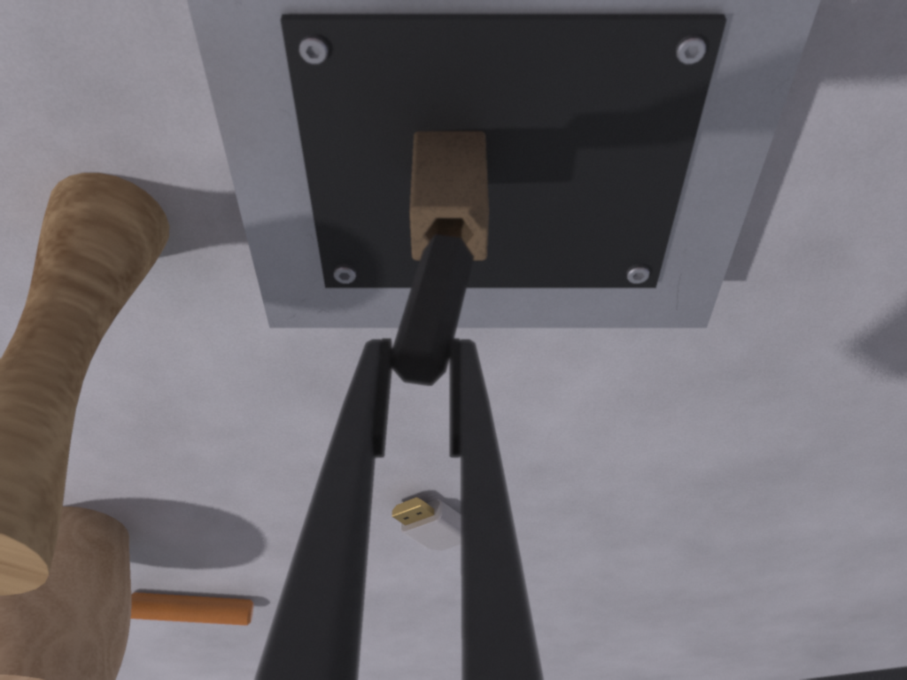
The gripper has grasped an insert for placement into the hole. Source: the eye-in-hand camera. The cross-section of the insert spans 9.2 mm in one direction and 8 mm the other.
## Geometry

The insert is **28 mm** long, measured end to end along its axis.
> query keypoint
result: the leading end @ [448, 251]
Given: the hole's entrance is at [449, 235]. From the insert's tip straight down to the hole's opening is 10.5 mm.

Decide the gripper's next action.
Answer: Swing the insert's back end 10.3 degrees right, pivoting on its leading end. Shift the insert 5.4 mm to the far side. Then guide it straight in.
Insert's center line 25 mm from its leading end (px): [419, 357]
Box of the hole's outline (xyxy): [426, 219, 472, 251]
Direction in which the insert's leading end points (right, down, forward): [0.18, -0.73, 0.66]
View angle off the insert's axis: 42.6 degrees
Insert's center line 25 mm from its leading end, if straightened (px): [448, 359]
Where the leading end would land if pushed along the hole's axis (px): [449, 213]
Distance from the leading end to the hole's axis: 5.4 mm
